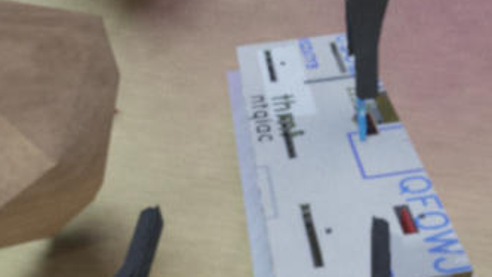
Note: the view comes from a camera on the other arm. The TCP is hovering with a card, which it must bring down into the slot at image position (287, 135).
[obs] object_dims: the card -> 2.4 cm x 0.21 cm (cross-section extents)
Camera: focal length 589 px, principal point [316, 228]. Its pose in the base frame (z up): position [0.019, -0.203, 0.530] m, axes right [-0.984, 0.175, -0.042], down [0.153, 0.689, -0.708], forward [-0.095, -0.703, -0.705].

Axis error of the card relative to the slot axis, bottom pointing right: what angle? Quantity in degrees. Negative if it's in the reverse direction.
2
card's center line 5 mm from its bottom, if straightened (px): [360, 107]
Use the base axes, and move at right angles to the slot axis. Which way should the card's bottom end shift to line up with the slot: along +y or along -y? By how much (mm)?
0.1 mm -y
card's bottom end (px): [360, 120]
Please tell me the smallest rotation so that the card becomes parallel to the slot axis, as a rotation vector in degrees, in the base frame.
[0, -2, 0]
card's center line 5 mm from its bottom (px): [360, 107]
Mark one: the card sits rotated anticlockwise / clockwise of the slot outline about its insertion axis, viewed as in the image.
clockwise
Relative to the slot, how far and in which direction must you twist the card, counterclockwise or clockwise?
Twist it 10° counterclockwise.
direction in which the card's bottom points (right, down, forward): [0.08, 0.70, 0.71]
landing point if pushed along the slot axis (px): [360, 125]
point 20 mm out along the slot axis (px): [283, 83]
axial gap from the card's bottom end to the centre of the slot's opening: 2.2 mm
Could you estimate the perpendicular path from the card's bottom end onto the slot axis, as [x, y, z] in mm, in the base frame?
[25.2, -0.1, 0.0]
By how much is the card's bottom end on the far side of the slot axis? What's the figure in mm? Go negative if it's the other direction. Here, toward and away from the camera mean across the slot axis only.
3.9
